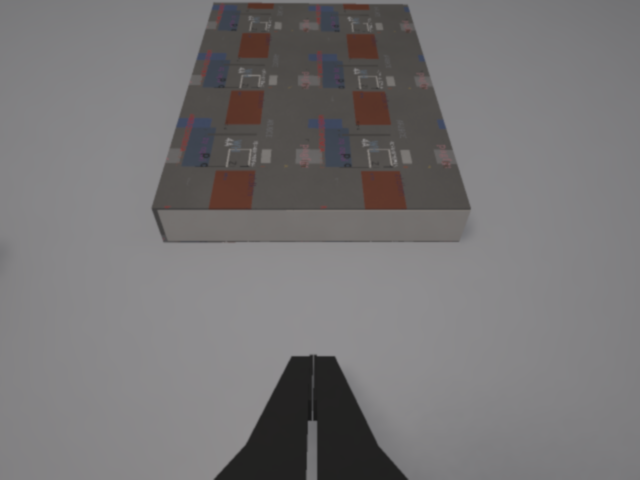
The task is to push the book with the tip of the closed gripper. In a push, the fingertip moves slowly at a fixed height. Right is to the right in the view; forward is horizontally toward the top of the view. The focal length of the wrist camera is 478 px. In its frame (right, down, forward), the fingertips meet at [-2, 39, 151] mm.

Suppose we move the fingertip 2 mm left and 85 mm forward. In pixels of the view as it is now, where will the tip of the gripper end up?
[311, 181]

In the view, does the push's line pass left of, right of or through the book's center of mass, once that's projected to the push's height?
Through it

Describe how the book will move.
It slides along with almost no turn.

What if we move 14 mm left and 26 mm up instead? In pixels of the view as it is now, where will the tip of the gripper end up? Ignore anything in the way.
[263, 319]

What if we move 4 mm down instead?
[313, 369]
